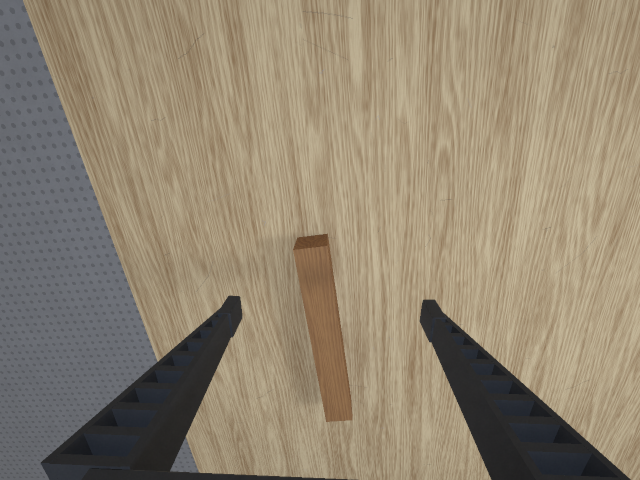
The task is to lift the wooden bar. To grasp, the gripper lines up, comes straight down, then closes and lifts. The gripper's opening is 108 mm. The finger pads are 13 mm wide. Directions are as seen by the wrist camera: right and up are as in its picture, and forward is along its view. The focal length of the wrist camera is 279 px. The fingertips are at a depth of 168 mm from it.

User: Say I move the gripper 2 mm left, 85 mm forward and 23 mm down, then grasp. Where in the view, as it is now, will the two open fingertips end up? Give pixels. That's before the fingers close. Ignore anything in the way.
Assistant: (265, 309) and (384, 312)

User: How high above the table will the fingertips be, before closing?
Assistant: 6 mm

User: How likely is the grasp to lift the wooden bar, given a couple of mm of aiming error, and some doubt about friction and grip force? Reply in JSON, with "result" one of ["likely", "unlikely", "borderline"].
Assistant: {"result": "likely"}

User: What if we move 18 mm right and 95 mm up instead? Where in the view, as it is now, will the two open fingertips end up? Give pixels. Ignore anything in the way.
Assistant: (271, 151) and (451, 150)

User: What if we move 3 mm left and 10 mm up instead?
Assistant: (237, 290) and (415, 293)

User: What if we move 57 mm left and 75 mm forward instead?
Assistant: (200, 286) and (323, 288)

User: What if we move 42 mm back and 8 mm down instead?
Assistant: (216, 345) and (454, 351)

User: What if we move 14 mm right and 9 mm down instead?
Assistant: (264, 321) and (444, 325)

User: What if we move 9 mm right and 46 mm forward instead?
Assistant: (269, 292) and (410, 295)

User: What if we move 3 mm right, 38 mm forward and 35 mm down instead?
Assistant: (259, 341) and (406, 345)
